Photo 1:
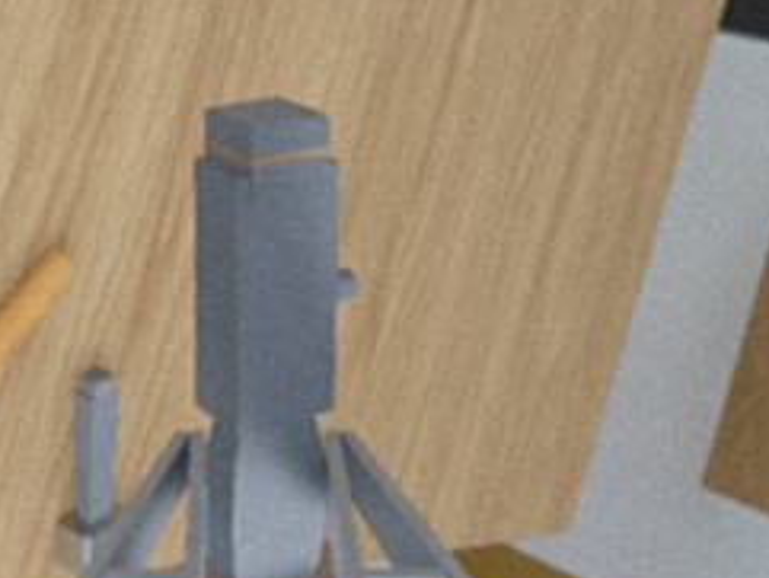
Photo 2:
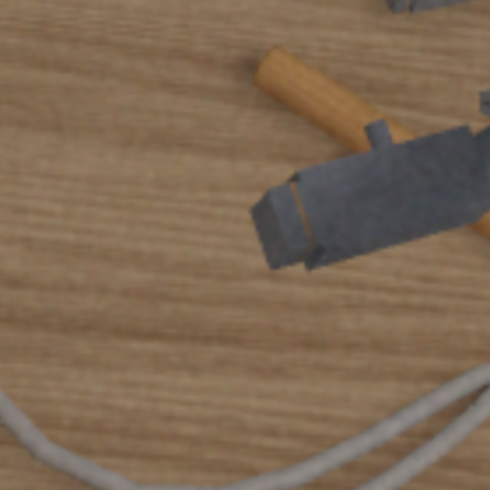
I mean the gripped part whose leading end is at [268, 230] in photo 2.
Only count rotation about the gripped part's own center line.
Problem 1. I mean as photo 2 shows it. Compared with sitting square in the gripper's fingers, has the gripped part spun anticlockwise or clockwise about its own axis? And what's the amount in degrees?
30.9 deg anticlockwise
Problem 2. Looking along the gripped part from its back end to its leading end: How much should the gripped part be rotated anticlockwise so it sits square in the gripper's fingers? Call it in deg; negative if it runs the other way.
30.9
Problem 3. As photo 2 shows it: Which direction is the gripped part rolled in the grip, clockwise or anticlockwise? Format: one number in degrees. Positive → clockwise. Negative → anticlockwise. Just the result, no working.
-30.9
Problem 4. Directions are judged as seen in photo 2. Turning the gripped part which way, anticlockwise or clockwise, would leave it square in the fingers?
Clockwise
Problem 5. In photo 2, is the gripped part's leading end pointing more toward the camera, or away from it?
Toward
